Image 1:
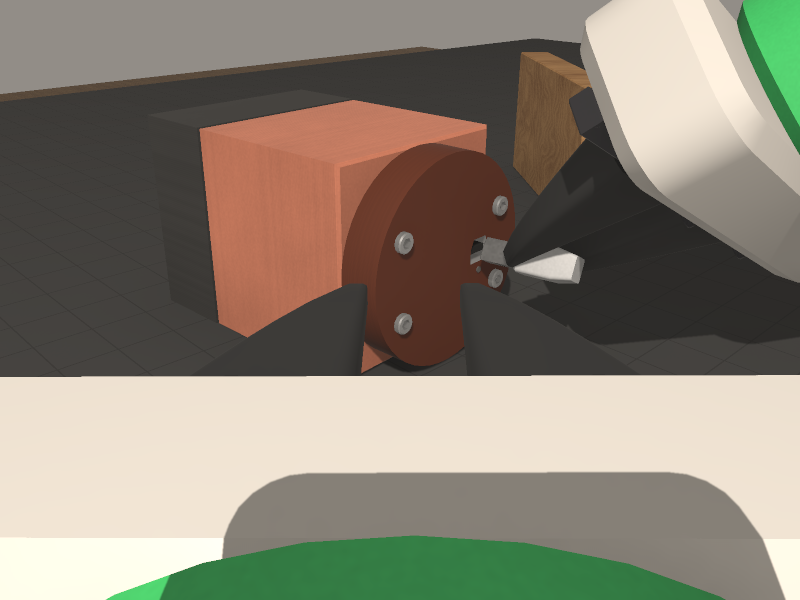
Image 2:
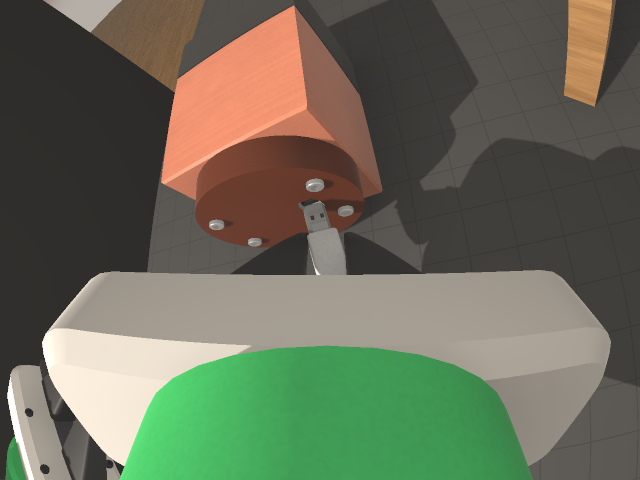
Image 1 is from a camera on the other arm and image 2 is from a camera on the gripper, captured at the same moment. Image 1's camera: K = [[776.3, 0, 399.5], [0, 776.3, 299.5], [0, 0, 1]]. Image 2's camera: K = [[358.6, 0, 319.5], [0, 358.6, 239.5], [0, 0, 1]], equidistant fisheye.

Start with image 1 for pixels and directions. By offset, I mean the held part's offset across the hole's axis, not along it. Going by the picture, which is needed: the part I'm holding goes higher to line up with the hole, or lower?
lower
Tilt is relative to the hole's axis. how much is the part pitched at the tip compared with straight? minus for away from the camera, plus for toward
+8.3°
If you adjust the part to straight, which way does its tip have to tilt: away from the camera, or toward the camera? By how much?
Away from the camera, 8.3 degrees
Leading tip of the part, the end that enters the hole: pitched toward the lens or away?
Toward the lens
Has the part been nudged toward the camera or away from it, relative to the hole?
Away from it
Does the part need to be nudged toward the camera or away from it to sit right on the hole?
Toward it
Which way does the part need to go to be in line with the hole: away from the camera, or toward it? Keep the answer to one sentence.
It needs to go toward the camera.
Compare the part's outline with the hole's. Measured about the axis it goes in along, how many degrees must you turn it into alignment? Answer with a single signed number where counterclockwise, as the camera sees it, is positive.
+27.5 degrees
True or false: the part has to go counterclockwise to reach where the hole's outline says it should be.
True.
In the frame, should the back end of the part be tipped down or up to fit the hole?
down
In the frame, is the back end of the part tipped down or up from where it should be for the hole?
up
